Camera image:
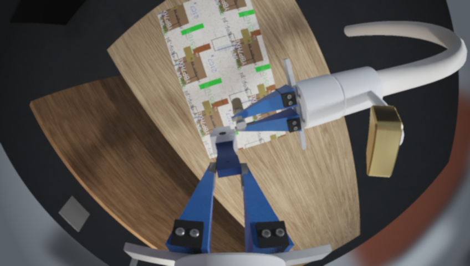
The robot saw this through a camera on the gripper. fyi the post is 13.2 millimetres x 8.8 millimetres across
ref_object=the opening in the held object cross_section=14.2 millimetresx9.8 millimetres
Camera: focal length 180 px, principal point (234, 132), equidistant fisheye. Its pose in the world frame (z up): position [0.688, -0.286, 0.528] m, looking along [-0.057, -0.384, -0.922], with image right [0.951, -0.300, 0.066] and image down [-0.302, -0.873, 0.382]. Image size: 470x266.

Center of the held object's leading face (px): (222, 133)
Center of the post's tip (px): (241, 125)
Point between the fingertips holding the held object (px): (228, 165)
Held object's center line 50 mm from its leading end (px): (225, 151)
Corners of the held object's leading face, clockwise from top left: (212, 128), (230, 125), (232, 138), (214, 141)
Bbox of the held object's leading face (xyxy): [212, 125, 232, 141]
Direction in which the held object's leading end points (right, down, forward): [-0.13, -0.37, 0.92]
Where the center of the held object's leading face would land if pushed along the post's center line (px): (222, 132)
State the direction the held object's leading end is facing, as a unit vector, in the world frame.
[-0.06, 0.01, -1.00]
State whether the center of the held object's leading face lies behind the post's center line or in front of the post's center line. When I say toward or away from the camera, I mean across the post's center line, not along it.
Behind
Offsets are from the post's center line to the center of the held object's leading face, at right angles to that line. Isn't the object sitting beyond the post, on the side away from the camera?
Yes
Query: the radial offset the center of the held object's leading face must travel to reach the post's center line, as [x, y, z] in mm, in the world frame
[25.6, 1.1, 0.7]
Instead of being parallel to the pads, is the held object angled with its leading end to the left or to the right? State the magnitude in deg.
Left, 5.0 degrees
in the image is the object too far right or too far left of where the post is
too far left
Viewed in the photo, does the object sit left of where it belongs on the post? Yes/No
Yes
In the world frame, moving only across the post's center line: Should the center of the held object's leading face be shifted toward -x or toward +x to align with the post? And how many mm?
+x, 25.6 mm
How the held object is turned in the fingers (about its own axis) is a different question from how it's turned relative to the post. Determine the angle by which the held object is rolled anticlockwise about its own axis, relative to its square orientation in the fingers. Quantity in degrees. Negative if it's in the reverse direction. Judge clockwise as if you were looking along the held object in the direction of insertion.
10.0
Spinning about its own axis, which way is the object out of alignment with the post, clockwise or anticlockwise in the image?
It's out clockwise.
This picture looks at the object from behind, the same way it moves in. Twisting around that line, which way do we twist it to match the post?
Counterclockwise.
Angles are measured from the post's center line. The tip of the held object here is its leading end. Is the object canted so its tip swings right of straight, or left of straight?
Left
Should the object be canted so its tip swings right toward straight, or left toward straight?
Right
